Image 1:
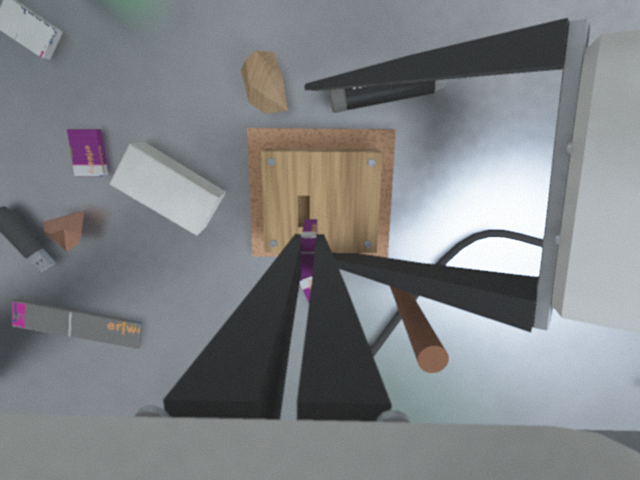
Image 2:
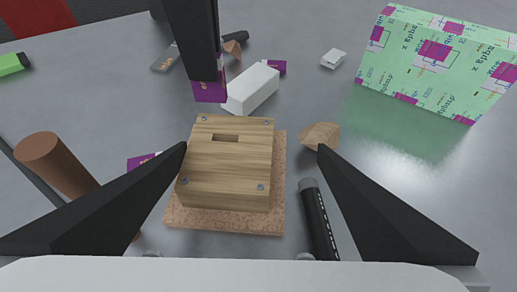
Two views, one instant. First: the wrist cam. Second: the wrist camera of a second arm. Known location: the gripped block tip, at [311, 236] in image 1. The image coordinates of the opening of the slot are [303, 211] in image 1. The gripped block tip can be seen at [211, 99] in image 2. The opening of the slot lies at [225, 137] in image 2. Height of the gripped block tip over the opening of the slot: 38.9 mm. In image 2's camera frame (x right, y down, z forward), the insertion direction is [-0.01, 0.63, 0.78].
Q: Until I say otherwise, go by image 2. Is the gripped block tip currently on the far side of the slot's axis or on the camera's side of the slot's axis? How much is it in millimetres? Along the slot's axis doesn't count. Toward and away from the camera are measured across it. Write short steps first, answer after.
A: Image 2: tip at [211, 99], slot at [225, 137]
Image 1: tip at [311, 236], slot at [303, 211]
Let g be the gap along the axis, d the offset away from image 2's camera, and s the offset to the right in image 2
s ≈ -4.6 mm
In image 2 it looks 22.6 mm out along the axis: 0.66 g + 0.75 d + 0.01 s = 22.6
In image 1 it looks 5.5 mm across the axis (right is positive): -0.9 d - 0.43 s = 5.5
Solving: g = 38.8 mm, d = -3.9 mm
Answer: 3.9 mm to the camera's side

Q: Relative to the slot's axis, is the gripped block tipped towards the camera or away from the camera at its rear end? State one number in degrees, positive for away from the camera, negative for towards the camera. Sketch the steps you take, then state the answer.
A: Tip at [211, 99]
10 mm back along its center line: [209, 85]
If it were straight, that would be at [209, 85]
The difference has a component of 0.3 px away from the camera
At about 1.16 px/mm, that's 0.3 / 1.16 = 0.3 mm
Its rear end leans asin(0.3 / 10) = 2° that way, so its tip points towards the camera
Answer: 2

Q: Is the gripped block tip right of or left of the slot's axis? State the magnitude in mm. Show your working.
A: Tip at [211, 99], slot at [225, 137]
Gap along the axis ≈ 38.9 mm
Pushed straight in, it lands at [219, 143]
Its miss has a component of 6.6 px left
Scale that way ≈ 1.46 px/mm
Offset = 6.6 / 1.46 = 4.5 mm
Answer: 4.5 mm left
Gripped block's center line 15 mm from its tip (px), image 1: [309, 246]
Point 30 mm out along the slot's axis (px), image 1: [301, 225]
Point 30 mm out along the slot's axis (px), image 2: [220, 105]
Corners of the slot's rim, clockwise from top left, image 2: [213, 133], [239, 135], [237, 142], [211, 140]
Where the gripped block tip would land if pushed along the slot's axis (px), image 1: [312, 217]
